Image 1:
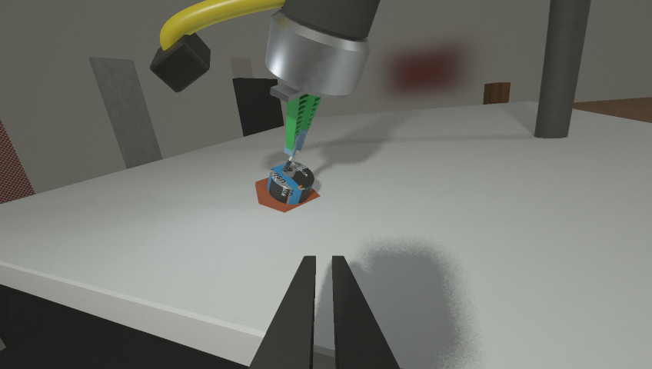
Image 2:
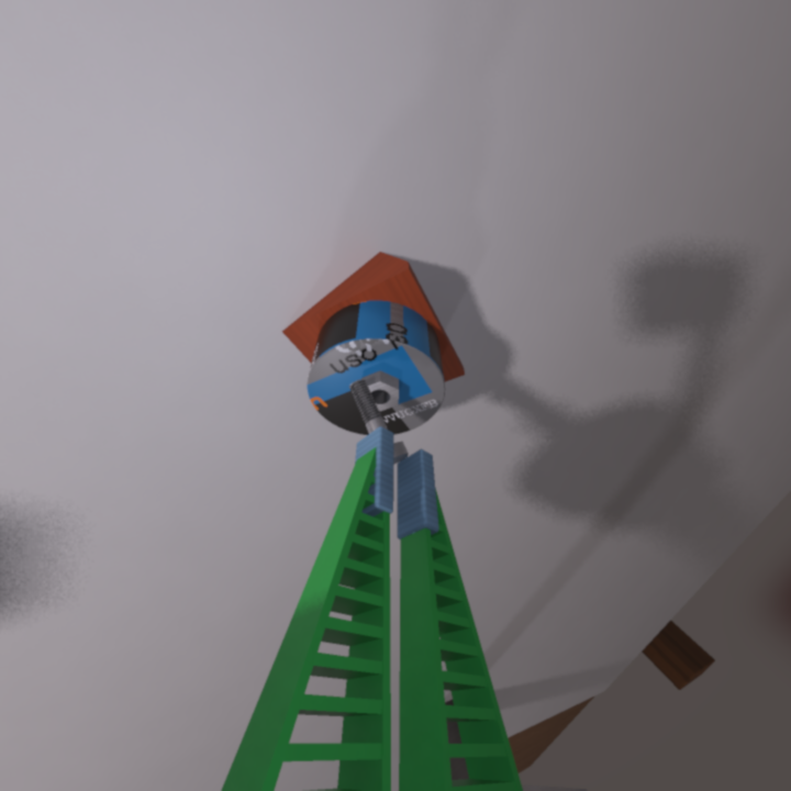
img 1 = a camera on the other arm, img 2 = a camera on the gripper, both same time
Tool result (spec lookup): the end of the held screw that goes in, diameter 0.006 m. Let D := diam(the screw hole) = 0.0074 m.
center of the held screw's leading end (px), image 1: [283, 171]
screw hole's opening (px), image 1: [289, 169]
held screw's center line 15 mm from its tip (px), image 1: [290, 159]
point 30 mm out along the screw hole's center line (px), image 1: [295, 147]
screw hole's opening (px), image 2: [379, 397]
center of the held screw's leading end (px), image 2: [357, 383]
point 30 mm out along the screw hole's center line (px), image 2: [376, 472]
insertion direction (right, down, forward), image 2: [0.00, -0.72, 0.69]
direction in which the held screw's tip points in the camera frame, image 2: [-0.41, -0.87, 0.28]
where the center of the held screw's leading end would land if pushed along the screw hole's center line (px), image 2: [357, 379]
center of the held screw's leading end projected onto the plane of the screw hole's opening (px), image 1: [283, 173]
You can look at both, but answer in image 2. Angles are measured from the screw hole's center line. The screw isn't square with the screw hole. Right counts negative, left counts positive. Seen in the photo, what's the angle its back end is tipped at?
-27°
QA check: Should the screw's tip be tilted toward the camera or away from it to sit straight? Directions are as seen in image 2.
The tip should be tilted 24° away from the camera.
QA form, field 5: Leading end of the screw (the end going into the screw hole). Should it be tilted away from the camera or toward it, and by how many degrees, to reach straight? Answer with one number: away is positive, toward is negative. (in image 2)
24°
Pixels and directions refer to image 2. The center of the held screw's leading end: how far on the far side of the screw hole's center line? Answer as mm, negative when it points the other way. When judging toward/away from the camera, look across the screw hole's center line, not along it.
-7
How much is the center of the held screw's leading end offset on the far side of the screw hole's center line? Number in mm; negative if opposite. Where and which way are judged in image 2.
-7
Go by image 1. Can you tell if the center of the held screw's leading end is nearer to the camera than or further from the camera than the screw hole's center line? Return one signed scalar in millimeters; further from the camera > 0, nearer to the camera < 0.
-9
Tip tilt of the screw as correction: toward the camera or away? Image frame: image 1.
As correction, the tip should be tilted 32° away from the camera.
